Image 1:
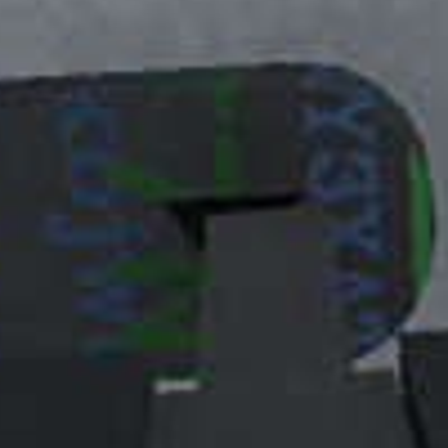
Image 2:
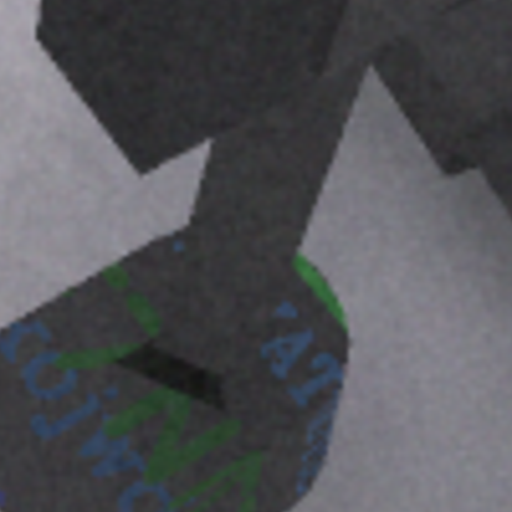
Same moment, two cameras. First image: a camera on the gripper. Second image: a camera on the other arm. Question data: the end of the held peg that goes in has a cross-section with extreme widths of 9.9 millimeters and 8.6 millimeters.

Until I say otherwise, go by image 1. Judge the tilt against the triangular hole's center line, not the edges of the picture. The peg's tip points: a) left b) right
a
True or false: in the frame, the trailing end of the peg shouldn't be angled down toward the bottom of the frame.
True
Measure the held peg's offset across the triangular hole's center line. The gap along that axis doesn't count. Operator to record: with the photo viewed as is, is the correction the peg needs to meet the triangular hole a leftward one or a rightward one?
Leftward
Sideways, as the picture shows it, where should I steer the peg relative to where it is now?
Further left
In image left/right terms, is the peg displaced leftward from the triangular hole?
No
